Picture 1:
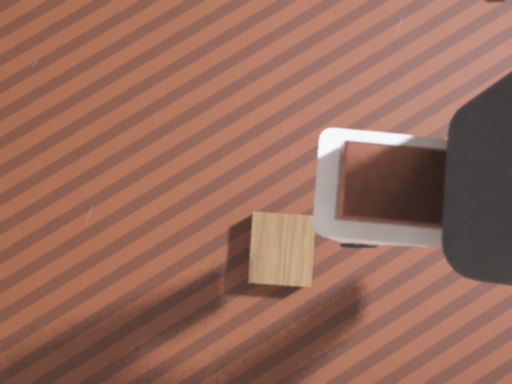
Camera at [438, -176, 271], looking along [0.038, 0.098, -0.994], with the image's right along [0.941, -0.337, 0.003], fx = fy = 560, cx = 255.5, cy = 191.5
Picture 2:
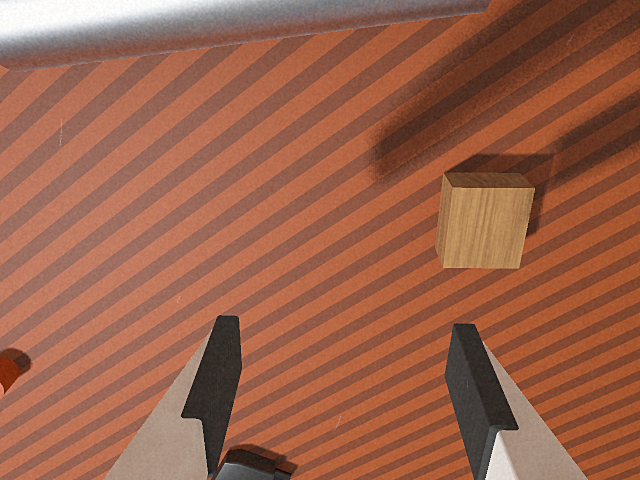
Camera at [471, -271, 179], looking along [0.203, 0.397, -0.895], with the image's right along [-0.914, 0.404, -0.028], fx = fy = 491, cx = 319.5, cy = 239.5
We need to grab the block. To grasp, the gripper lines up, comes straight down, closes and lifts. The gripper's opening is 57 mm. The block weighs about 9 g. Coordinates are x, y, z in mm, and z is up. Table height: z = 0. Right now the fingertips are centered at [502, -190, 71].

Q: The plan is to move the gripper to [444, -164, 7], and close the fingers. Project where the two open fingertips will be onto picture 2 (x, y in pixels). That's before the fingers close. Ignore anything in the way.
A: [432, 242] and [579, 247]

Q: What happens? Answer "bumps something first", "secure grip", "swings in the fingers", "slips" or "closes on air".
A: secure grip

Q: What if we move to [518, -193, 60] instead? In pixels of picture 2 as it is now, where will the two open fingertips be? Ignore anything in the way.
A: [196, 331] and [386, 337]

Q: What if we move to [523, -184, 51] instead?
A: [203, 338] and [378, 344]

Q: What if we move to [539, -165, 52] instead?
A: [191, 395] and [356, 401]

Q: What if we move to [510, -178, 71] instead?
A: [234, 382] and [432, 389]
